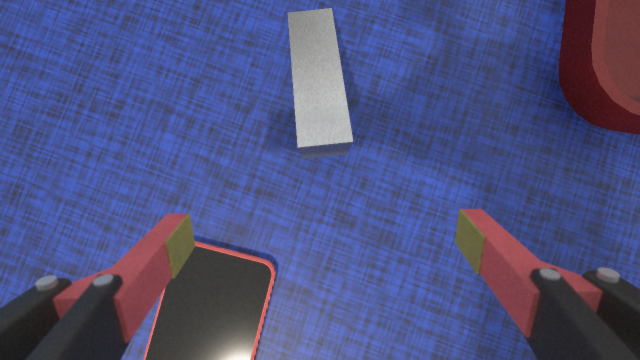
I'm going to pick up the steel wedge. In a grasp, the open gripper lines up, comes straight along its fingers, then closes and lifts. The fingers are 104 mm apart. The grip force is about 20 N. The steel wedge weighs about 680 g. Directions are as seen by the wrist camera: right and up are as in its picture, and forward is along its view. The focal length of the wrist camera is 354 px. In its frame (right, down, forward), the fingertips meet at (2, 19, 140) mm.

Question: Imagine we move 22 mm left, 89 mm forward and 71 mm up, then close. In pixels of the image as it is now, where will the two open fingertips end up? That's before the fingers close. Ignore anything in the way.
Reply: (207, 100) and (368, 97)

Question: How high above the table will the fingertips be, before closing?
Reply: 26 mm

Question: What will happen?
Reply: It's held firmly, and lifts cleanly.
